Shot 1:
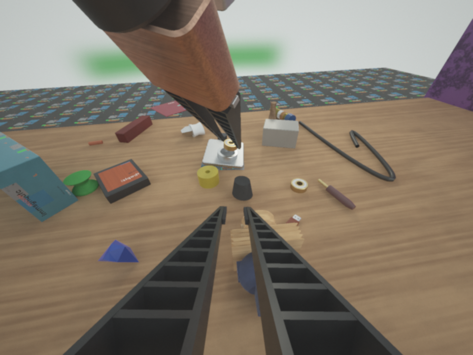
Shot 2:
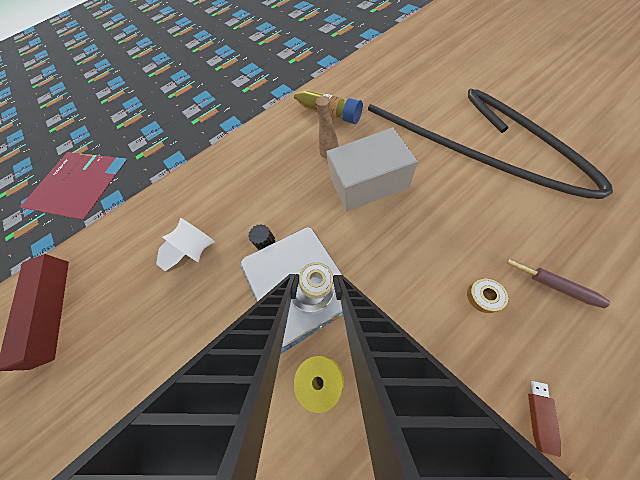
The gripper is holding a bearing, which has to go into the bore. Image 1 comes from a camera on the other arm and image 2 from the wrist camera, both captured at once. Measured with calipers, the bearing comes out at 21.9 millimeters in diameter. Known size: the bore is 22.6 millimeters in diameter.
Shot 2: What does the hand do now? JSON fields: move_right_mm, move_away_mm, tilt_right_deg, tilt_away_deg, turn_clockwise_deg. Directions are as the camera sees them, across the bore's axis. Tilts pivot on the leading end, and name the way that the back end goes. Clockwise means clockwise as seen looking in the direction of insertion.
{"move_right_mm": -3.8, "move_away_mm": -0.2, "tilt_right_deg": -3, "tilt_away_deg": 0, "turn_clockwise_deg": 0}
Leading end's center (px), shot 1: (230, 147)
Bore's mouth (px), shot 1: (227, 151)
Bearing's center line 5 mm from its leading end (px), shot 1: (230, 144)
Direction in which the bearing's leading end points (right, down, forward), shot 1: [-0.15, 0.73, 0.67]
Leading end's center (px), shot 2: (315, 282)
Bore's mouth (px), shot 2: (310, 288)
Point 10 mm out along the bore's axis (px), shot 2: (310, 283)
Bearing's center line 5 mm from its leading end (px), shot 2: (316, 279)
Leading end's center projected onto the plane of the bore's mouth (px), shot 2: (316, 286)
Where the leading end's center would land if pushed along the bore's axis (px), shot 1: (229, 152)
